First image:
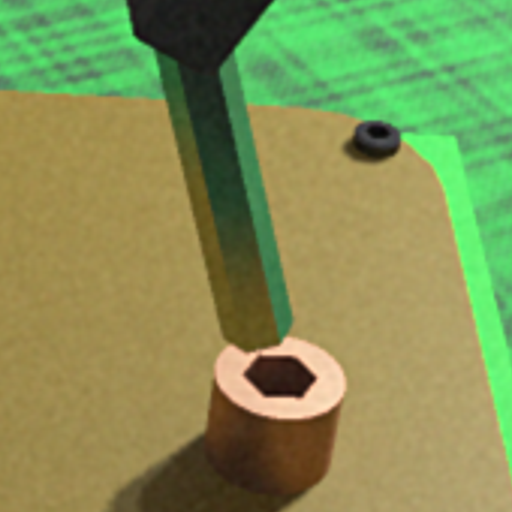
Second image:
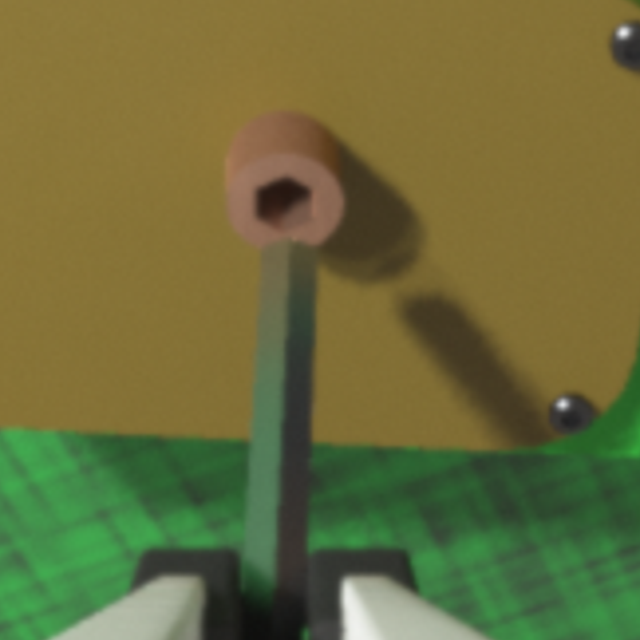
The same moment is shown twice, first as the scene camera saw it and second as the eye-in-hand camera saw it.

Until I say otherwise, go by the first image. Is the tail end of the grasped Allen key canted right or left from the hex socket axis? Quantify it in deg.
17 degrees left
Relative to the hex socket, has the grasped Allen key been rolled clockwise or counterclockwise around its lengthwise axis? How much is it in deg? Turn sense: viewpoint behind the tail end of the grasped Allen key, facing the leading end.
3 degrees counterclockwise
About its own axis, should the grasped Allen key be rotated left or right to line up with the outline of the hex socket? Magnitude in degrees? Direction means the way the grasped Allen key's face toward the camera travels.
3 degrees left
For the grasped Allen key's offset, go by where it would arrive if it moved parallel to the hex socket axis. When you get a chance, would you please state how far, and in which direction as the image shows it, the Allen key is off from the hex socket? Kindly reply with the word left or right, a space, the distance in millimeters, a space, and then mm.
left 2 mm
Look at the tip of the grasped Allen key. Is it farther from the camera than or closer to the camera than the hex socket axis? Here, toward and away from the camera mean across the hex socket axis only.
Closer
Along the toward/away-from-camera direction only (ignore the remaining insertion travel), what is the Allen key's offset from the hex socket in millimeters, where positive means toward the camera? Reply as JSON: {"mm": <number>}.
{"mm": 1}
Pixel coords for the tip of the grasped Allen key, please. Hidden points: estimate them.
(259, 333)
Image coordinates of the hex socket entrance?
(280, 376)
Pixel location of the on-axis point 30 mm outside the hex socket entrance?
(334, 49)
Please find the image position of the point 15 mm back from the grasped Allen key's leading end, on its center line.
(222, 174)
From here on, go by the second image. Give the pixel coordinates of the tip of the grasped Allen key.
(290, 254)
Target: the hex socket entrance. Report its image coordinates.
(284, 204)
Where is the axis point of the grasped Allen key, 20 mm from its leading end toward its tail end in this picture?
(281, 448)
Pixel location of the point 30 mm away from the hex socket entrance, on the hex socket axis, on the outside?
(285, 415)
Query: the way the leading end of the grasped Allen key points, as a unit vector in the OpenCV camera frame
[0.04, -0.80, 0.60]
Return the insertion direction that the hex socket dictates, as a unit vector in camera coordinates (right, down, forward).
[0.00, -0.58, 0.81]
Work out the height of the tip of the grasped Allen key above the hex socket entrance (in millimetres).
5
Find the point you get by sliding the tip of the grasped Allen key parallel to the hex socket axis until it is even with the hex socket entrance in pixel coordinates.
(290, 226)
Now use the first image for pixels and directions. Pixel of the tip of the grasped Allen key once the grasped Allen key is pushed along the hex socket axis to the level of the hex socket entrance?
(251, 380)
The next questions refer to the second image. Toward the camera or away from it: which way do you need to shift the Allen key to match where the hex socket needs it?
Toward
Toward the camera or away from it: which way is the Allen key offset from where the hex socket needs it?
Away
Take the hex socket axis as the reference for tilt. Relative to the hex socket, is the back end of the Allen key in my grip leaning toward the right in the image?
No
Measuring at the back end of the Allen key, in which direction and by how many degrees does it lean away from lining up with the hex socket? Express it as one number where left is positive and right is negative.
+2°
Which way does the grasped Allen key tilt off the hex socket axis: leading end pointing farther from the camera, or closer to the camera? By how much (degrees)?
17 degrees closer
